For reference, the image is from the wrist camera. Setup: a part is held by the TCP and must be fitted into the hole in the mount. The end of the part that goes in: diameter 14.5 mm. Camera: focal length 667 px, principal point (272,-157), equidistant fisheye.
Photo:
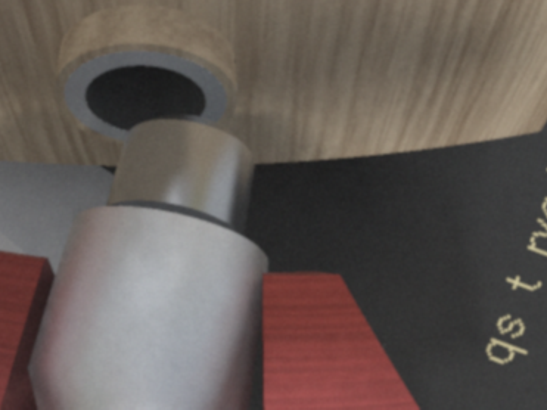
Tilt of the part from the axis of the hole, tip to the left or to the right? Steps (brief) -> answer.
Tip at (192,139)
30 mm back along its center line: (137,396)
If it were straight, that would be at (204,402)
The difference has a component of 67.0 px to the left
At about 11.23 px/mm, that's 67.0 / 11.23 = 6.0 mm
Its tail end leans asin(6.0 / 30) = 12° that way, so its tip points to the right
Answer: right
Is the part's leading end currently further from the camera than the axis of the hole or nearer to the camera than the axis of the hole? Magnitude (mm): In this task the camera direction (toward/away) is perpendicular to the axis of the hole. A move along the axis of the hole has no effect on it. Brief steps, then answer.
Tip at (192,139), hole at (145,101)
Gap along the axis ≈ 7.5 mm
Pushed straight in, it lands at (191,86)
Its miss has a component of 16.5 px nearer to the camera
Scale that way ≈ 4.71 px/mm
Offset = 16.5 / 4.71 = 3.5 mm
Answer: nearer, 3.5 mm
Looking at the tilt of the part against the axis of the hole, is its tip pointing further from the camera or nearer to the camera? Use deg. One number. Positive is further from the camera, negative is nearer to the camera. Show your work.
If it were straight, the part would be seen about 58° from end-on
It's seen about 60° from end-on
Its tail end leans 60 - 58 = 2° further from the camera, so its tip points nearer to the camera
Answer: -2
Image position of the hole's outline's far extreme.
(146,133)
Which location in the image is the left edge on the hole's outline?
(85,98)
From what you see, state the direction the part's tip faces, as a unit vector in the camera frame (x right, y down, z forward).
[0.11, -0.54, 0.83]
